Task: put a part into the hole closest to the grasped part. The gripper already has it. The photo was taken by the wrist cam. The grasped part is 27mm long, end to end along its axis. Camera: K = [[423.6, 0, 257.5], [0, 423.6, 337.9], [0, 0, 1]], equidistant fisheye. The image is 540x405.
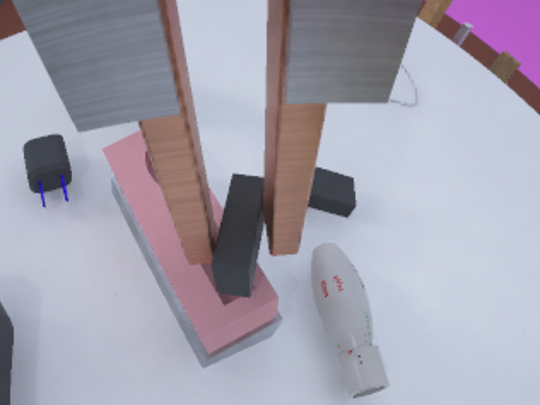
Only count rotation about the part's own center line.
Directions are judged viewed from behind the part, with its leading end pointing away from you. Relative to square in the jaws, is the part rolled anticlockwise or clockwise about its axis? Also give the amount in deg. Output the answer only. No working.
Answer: 15.9 degrees clockwise
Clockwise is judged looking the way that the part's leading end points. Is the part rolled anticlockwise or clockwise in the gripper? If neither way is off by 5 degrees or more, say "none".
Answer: Clockwise
